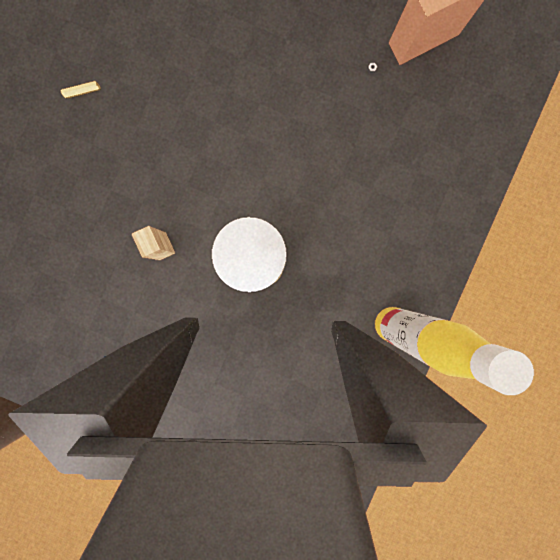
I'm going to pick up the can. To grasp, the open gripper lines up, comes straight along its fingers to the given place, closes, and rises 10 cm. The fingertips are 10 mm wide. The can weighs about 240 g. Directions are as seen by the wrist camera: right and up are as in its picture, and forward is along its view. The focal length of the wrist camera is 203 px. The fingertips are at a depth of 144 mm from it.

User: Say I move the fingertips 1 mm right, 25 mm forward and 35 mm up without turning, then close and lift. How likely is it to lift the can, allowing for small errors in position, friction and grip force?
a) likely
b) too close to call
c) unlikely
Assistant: b

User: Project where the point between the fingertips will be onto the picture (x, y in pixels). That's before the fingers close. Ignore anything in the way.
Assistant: (268, 276)
